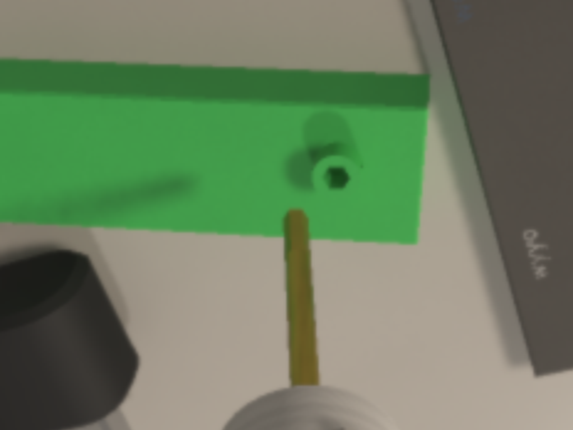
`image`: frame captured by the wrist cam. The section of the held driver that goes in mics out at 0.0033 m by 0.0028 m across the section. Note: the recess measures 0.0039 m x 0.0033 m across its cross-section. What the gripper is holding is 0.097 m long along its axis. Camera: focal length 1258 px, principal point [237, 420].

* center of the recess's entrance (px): [336, 177]
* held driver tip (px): [295, 217]
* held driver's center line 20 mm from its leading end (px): [300, 308]

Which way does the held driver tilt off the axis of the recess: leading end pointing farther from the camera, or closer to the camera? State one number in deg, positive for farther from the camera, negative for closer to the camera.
-2
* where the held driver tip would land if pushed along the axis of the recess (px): [304, 176]

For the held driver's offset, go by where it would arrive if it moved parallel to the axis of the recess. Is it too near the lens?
No

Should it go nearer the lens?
Yes
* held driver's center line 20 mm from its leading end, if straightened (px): [277, 300]

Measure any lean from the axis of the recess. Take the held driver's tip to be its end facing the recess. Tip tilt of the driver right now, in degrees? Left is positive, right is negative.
+8°
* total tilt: 8°
